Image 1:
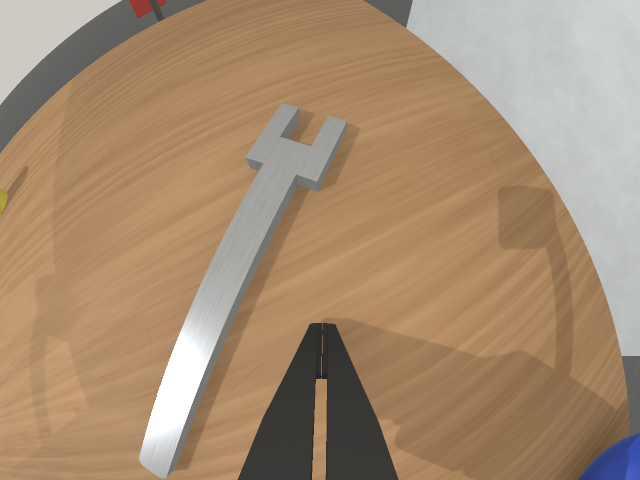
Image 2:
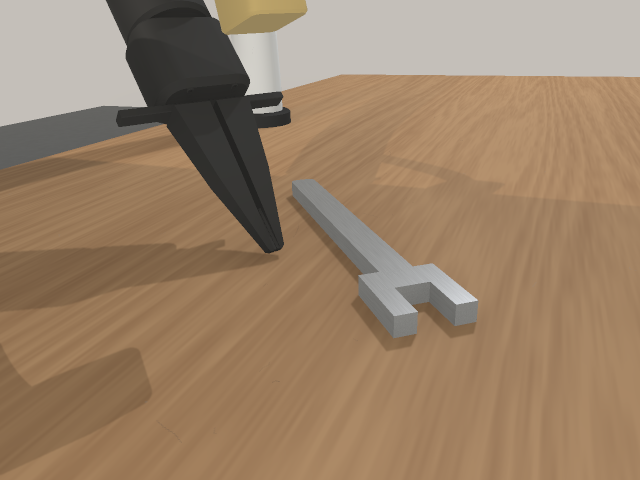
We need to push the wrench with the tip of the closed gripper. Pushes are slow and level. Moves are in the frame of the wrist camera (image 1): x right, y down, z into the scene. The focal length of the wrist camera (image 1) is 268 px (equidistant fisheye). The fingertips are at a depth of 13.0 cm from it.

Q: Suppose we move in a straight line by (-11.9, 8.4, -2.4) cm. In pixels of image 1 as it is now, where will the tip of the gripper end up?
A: (135, 440)

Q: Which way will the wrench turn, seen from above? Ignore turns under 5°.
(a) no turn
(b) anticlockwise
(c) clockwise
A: c
